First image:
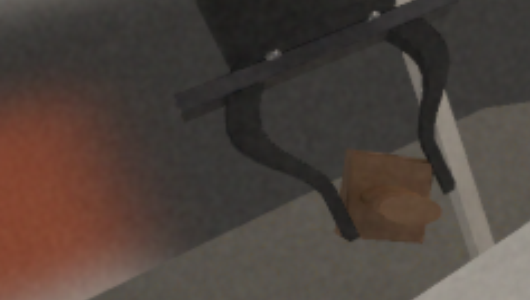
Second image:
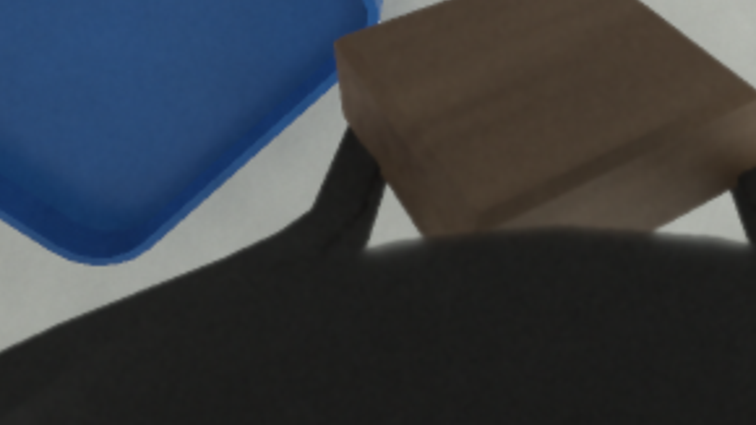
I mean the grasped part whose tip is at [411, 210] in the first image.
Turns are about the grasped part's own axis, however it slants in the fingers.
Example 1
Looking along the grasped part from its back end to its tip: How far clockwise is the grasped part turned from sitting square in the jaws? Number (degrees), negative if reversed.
-32

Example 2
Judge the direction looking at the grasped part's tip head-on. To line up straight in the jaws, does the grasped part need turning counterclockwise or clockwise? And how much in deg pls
32 deg counterclockwise
